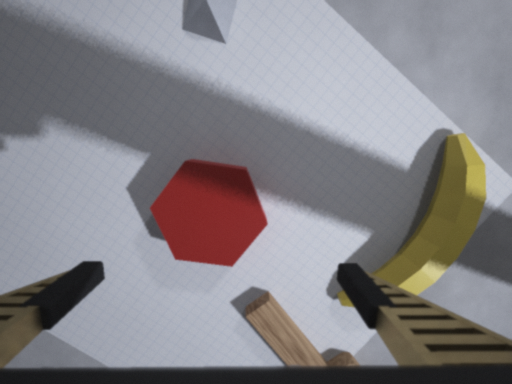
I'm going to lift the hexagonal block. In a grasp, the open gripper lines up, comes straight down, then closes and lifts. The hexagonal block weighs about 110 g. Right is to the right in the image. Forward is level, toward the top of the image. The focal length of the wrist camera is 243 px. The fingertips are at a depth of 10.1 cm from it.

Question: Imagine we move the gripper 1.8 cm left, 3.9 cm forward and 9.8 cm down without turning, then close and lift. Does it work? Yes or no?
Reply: No

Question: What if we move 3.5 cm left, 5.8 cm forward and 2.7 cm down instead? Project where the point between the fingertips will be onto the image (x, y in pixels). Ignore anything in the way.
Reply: [152, 132]

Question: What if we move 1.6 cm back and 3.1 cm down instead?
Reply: [229, 270]
